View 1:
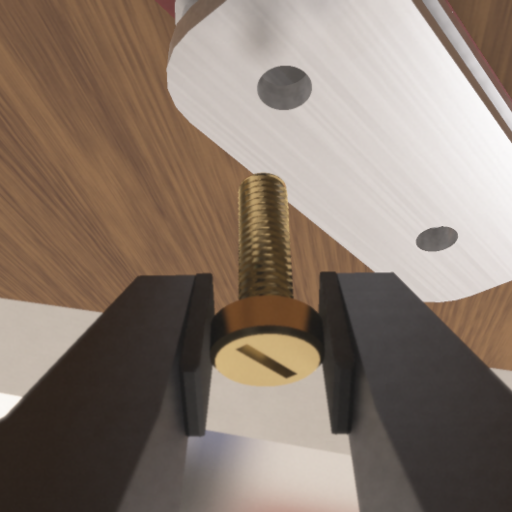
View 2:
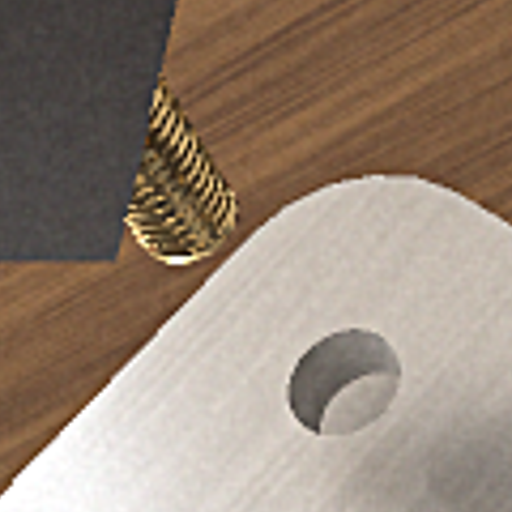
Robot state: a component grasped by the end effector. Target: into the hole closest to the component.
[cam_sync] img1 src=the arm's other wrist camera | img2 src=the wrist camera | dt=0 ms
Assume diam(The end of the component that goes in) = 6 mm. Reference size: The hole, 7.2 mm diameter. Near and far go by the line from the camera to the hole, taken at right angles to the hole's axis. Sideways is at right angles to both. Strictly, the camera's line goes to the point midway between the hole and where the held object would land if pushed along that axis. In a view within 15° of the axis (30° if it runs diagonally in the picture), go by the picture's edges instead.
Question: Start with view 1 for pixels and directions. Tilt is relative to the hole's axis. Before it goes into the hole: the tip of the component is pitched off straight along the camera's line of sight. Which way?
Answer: Away from the lens
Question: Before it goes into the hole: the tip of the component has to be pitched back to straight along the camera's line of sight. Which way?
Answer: Toward the lens
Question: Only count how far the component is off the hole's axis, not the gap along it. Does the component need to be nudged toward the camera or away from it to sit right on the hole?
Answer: Toward it
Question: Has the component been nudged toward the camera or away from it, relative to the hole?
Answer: Away from it
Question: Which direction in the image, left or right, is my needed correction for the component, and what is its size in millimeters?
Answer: Right, 3.0 mm
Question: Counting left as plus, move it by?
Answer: -3.0 mm
